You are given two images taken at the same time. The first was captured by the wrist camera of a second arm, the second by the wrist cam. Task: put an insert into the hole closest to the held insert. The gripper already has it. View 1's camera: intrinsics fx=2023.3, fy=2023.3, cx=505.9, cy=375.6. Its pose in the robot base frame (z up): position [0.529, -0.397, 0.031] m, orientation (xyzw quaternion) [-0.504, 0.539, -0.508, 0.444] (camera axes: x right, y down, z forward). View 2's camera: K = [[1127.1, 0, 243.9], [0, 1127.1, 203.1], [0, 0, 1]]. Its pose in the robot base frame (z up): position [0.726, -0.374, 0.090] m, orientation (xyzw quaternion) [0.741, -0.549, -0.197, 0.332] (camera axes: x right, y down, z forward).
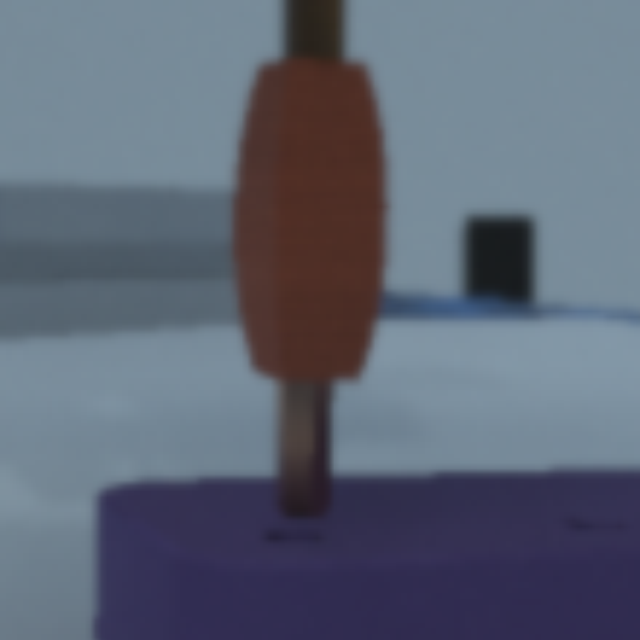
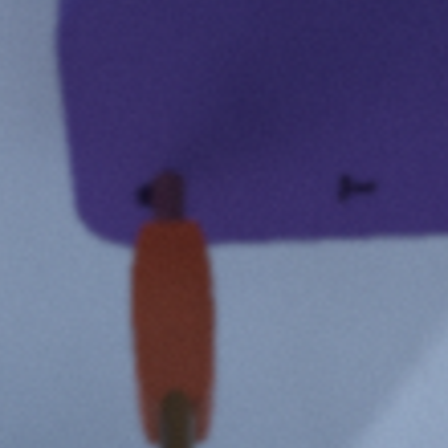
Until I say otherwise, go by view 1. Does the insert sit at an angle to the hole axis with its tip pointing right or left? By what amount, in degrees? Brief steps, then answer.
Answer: Tip at (302,514)
30 mm back along its center line: (313,25)
If it were straight, that would be at (314,25)
The difference has a component of 1.7 px left
At about 16.56 px/mm, that's 1.7 / 16.56 = 0.1 mm
Its rear end leans asin(0.1 / 30) = 0° that way
Answer: 0 deg

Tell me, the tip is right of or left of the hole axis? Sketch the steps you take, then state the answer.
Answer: Tip at (302,514), hole at (292,536)
Gap along the axis ≈ 0.8 mm
Pushed straight in, it lands at (302,527)
Its miss has a component of 10.0 px right
Scale that way ≈ 16.4 px/mm
Offset = 10.0 / 16.4 = 0.6 mm
Answer: Right

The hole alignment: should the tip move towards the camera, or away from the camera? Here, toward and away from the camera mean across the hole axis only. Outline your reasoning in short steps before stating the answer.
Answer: View 1: tip at (302,514), hole at (292,536)
View 2: tip at (168,180), hole at (153,195)
Let g be the gap along the axis, d the offset away from view 1's camera, and s the offset to the right in view 1
s ≈ 0.6 mm
In view 1 it looks 1.3 mm out along the axis: 0.99 g + 0.17 d = 1.3
In view 2 it looks -1.5 mm out along the axis: 0.7 g - 0.68 d + 0.2 s = -1.5
Solving: g = 0.8 mm, d = 3.2 mm
Answer: Towards

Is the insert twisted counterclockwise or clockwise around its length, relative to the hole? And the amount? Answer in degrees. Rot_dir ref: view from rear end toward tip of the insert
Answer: Unclear from this view: somewhere between 19 deg clockwise and 18 deg counterclockwise. A closer look or another angle would help.
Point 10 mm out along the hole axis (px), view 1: (296,371)
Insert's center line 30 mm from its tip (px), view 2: (177,446)
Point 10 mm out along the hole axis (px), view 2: (155,271)
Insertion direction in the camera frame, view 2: [-0.07, -0.71, 0.70]
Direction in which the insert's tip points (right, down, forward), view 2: [-0.07, -0.71, 0.70]
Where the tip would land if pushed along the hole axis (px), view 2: (168,174)
